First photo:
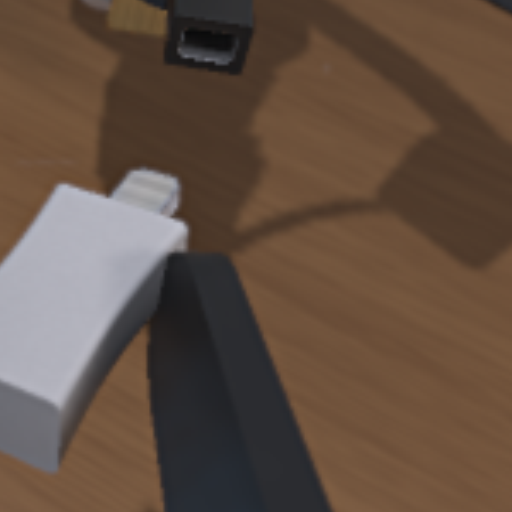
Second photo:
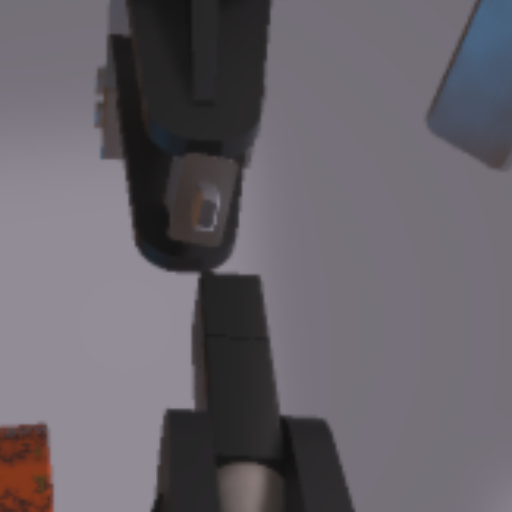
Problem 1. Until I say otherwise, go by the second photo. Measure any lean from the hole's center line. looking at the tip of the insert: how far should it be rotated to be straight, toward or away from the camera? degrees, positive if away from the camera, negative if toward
+21°
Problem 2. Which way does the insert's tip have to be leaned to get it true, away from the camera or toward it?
Away
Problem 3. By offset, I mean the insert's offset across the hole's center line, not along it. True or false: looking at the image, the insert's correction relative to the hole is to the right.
True
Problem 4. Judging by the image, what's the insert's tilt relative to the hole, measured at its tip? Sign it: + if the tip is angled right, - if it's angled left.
3°
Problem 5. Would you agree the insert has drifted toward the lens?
No
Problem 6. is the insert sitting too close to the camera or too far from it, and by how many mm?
too far from the camera, 4.2 mm
